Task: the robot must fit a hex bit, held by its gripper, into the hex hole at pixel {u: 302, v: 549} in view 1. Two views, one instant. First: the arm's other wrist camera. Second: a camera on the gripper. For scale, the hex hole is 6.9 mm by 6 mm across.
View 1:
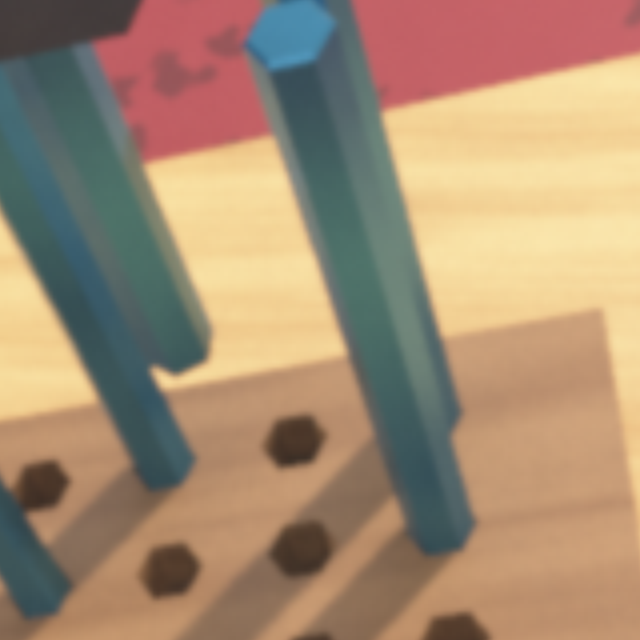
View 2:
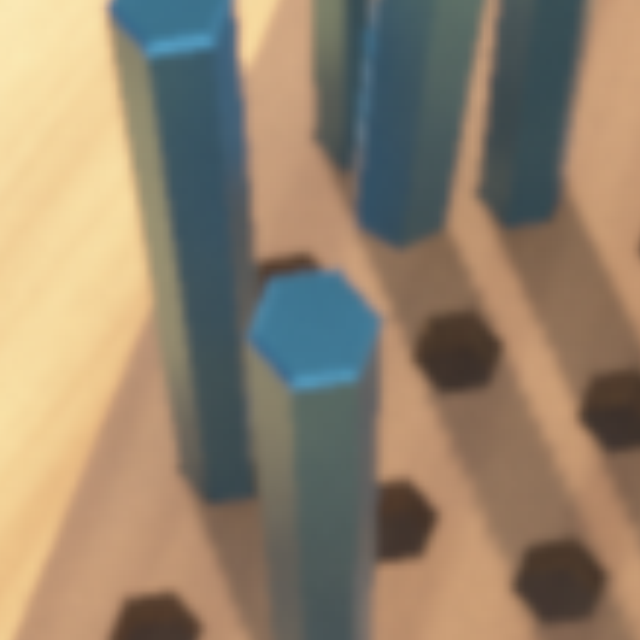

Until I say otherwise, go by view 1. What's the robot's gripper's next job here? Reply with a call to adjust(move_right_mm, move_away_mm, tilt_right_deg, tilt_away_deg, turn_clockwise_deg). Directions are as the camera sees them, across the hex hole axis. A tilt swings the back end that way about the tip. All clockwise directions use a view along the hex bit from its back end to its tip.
adjust(2.6, -4.4, 0, 2, 20)
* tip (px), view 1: (181, 349)
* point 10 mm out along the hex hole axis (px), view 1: (280, 498)
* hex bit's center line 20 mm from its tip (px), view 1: (119, 213)
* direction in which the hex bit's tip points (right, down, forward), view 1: [0.32, 0.41, 0.85]
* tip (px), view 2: (400, 204)
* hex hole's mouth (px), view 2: (457, 352)
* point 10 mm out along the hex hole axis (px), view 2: (462, 299)
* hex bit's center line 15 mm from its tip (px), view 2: (414, 96)
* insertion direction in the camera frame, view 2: [-0.01, 0.24, 0.97]
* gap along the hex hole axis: 31.3 mm
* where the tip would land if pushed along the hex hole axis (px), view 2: (392, 384)
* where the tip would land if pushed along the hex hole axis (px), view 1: (261, 524)
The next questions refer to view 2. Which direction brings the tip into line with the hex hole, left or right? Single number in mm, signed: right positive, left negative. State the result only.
4.4
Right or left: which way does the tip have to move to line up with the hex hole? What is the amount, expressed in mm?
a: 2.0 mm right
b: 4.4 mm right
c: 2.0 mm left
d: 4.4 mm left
b
